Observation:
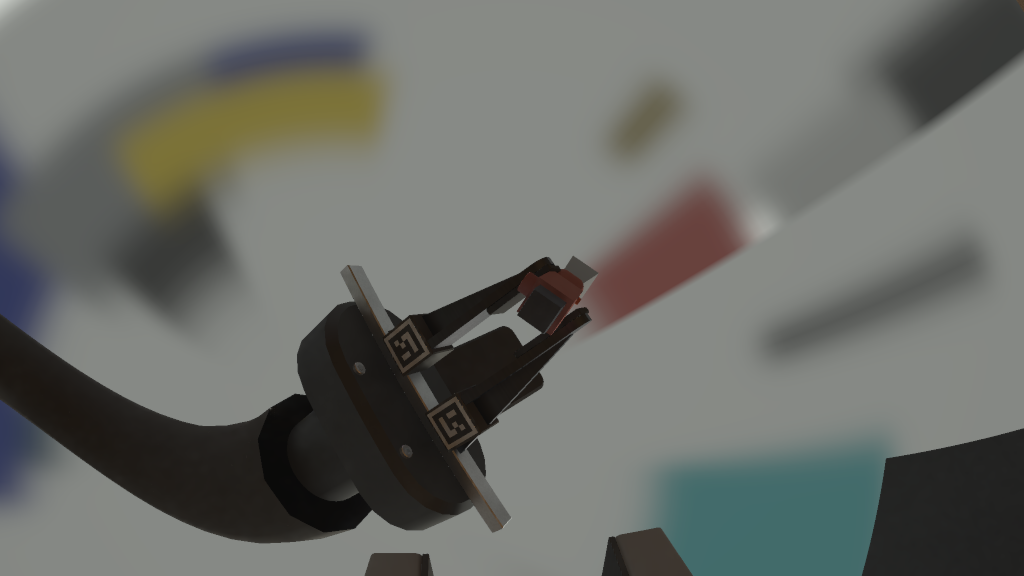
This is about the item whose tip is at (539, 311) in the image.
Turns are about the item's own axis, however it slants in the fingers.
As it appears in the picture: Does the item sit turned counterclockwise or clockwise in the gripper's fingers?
counterclockwise
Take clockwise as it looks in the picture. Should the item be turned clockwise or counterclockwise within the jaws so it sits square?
clockwise
